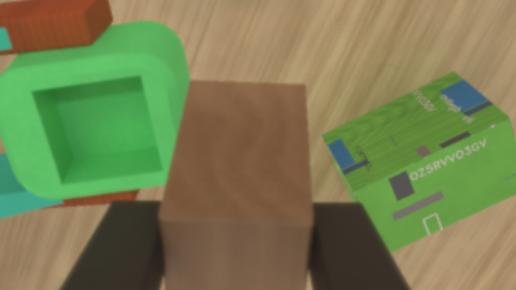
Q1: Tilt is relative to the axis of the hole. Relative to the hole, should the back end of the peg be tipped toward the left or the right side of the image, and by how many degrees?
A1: Toward the right side, 2 degrees
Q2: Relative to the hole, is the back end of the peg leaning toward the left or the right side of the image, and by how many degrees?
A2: Toward the left side, 2 degrees
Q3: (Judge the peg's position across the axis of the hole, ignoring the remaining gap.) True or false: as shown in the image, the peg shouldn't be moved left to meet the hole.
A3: False
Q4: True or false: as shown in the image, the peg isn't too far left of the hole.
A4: True
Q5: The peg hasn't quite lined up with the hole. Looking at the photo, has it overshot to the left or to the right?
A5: It has overshot to the right.
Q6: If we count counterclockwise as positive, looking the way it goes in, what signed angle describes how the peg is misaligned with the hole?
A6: -9°
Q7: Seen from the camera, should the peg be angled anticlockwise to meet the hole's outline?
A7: Yes
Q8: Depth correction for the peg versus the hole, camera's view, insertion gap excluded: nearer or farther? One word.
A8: farther
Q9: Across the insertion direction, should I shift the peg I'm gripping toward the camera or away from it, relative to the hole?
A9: I should shift it away from the camera.
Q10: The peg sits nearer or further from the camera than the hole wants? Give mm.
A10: Nearer, 10.3 mm.
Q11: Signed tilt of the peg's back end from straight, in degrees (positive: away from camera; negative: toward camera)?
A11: +9°
